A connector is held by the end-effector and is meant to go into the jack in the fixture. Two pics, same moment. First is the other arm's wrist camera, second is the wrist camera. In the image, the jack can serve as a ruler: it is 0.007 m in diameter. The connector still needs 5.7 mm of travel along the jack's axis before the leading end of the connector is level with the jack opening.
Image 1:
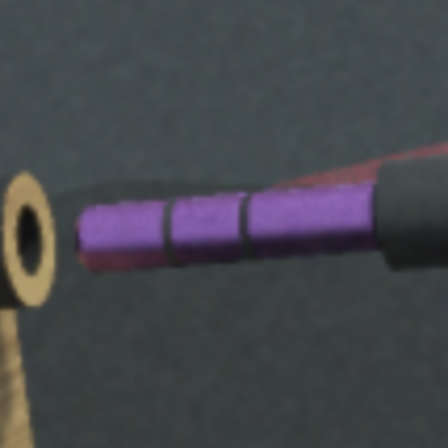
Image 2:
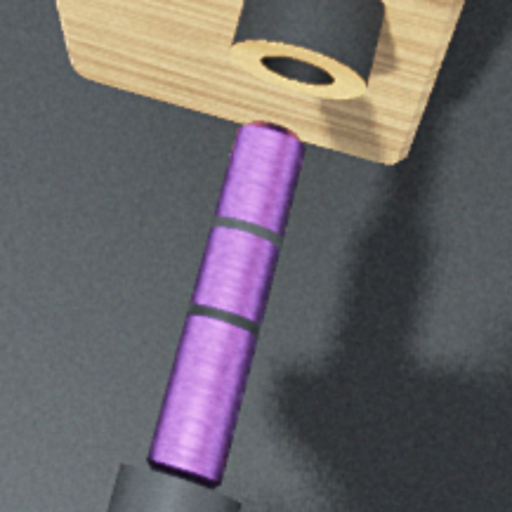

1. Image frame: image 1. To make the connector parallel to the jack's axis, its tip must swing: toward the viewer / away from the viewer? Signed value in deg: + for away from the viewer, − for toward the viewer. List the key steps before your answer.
If it were straight, the connector would be seen about 69° from end-on
It's seen about 69° from end-on
Its back end leans 69 - 69 = 0°
=> 0
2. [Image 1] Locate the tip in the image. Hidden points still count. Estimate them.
(83, 241)
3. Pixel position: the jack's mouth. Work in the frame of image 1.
(29, 240)
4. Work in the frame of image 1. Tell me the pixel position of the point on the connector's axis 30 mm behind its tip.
(390, 215)
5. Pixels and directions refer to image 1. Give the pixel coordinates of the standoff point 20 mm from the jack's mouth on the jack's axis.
(228, 223)
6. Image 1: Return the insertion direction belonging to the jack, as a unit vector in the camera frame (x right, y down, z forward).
[-0.95, 0.10, 0.31]
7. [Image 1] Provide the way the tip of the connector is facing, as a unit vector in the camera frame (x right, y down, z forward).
[-0.95, 0.10, 0.31]
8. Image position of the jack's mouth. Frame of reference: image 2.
(297, 70)
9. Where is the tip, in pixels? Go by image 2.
(274, 130)
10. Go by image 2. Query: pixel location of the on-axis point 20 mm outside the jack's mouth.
(239, 291)
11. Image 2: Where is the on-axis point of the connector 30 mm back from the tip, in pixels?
(180, 484)
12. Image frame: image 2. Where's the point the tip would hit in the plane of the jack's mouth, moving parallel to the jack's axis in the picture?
(290, 69)
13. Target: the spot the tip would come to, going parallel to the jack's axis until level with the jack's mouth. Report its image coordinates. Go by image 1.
(27, 245)
